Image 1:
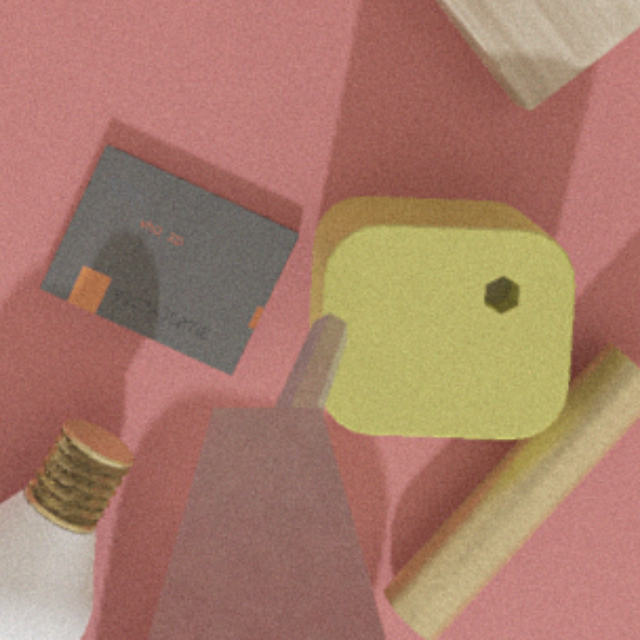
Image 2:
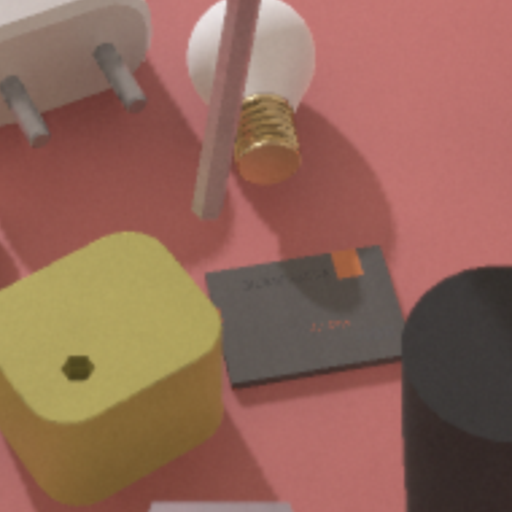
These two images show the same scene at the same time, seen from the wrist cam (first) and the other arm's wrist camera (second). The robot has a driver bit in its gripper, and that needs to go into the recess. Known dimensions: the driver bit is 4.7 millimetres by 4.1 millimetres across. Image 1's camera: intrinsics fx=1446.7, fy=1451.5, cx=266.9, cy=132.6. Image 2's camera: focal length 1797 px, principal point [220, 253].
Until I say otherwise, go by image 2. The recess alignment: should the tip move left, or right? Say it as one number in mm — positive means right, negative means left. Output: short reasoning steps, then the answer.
Tip at [206, 211], recess at [78, 368]
Gap along the axis ≈ 20.5 mm
Pushed straight in, it lands at [208, 292]
Its miss has a component of 135.7 px right
Scale that way ≈ 6.37 px/mm
Offset = 135.7 / 6.37 = 21.3 mm
So: -21.3

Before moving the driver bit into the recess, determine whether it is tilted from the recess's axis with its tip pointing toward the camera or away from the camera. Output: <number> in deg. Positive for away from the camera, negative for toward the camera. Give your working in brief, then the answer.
Tip at [206, 211]
30 mm back along its center line: [233, 59]
If it were straight, that would be at [203, 73]
The difference has a component of 13.8 px away from the camera
At about 5.26 px/mm, that's 13.8 / 5.26 = 2.6 mm
Its tail end leans asin(2.6 / 30) = 5° that way, so its tip points toward the camera
So: -5

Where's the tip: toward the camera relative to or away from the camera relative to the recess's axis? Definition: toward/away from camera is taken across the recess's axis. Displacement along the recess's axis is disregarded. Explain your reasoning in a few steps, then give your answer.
Image 2: tip at [206, 211], recess at [78, 368]
Image 1: tip at [330, 331], recess at [502, 295]
Let g be the gap along the axis, d the offset away from image 2's camera, and s the offset to the right in image 2
s ≈ 21.3 mm
In image 2 it looks 20.9 mm out along the axis: 0.57 g + 0.82 d - 0.06 s = 20.9
In image 1 it looks -18.5 mm across the axis (right is positive): -0.95 d - 0.3 s = -18.5
Solving: g = 20.6 mm, d = 12.7 mm
So: away

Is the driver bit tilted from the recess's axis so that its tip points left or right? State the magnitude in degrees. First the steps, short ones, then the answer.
Tip at [206, 211]
30 mm back along its center line: [233, 59]
If it were straight, that would be at [203, 73]
The difference has a component of 31.7 px right
At about 7.23 px/mm, that's 31.7 / 7.23 = 4.4 mm
Its tail end leans asin(4.4 / 30) = 8° that way, so its tip points left
So: left, 8 degrees

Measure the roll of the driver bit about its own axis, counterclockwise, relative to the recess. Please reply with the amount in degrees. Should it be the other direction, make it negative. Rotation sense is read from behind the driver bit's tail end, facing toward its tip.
3
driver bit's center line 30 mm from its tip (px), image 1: [301, 403]
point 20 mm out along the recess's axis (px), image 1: [533, 331]
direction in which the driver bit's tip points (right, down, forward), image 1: [0.14, -0.11, 0.98]
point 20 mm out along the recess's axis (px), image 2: [68, 291]
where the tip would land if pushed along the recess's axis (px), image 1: [319, 293]

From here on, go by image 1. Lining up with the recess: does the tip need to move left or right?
right

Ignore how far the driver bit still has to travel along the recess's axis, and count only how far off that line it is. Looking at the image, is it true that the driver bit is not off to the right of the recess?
Yes
